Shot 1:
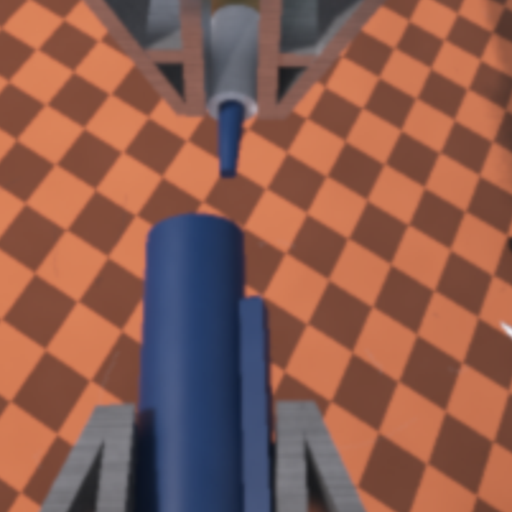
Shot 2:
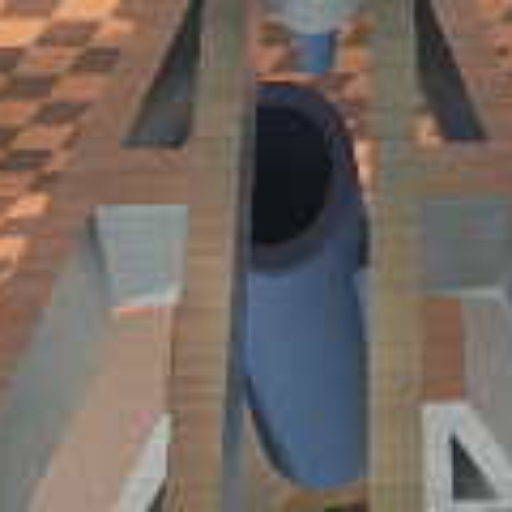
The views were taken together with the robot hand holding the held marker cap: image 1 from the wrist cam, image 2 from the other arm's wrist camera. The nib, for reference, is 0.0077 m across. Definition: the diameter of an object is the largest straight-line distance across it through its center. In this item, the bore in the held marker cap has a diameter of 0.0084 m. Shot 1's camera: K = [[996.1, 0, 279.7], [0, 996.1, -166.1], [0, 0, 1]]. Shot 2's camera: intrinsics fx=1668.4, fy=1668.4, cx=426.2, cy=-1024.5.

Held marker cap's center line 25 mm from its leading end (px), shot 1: (193, 477)
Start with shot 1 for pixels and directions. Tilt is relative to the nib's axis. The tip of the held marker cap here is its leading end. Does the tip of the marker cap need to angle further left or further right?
Further right
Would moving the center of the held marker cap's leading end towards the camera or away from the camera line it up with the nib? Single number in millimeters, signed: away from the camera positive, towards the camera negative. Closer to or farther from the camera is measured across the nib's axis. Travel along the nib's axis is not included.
2.1
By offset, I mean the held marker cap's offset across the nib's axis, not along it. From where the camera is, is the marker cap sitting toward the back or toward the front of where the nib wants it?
front
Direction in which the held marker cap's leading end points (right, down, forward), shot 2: [-0.05, -0.83, -0.56]
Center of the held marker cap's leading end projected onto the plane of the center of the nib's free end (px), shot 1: (201, 162)
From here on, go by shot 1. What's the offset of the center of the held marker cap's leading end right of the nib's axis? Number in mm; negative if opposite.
-3.4
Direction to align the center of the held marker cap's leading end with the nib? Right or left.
Right
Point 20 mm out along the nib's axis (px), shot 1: (217, 332)
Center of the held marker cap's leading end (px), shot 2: (270, 172)
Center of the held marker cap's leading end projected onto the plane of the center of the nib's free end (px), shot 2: (266, 98)
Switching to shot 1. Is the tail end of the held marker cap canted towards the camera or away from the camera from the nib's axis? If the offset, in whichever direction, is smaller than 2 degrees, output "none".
Away
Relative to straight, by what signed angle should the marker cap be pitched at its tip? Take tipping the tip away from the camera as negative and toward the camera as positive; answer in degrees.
-3°
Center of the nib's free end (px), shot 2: (317, 59)
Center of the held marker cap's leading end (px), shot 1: (195, 235)
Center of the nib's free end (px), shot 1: (227, 173)
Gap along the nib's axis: 9.8 mm
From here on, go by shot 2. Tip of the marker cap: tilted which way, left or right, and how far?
4° to the left
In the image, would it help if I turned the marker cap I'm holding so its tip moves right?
Yes
